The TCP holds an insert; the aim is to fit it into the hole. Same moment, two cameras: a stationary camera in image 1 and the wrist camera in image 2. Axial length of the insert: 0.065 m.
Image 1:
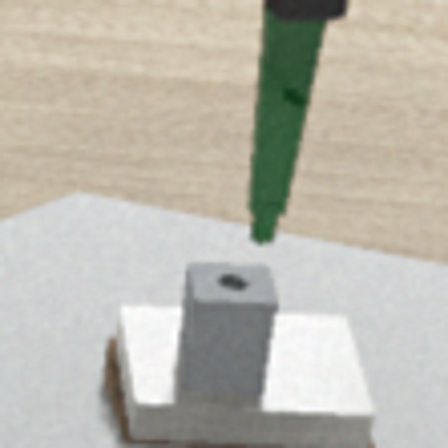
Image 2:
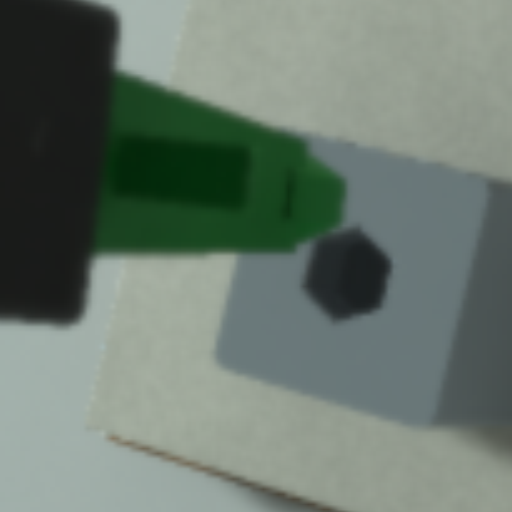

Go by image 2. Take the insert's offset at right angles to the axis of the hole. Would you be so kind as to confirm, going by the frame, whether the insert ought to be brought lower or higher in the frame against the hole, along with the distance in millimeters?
Lower, 4.6 mm

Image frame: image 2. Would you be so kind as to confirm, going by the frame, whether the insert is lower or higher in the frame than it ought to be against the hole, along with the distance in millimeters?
Higher, 4.6 mm

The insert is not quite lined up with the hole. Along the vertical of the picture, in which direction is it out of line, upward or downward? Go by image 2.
Upward

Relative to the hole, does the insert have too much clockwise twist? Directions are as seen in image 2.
No.

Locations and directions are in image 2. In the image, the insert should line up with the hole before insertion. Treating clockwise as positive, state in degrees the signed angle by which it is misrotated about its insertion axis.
-7.9°

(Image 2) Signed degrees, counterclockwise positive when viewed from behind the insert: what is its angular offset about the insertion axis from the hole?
+7.9

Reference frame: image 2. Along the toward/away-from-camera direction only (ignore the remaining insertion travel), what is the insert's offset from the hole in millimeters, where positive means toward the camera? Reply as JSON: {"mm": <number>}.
{"mm": 0.7}
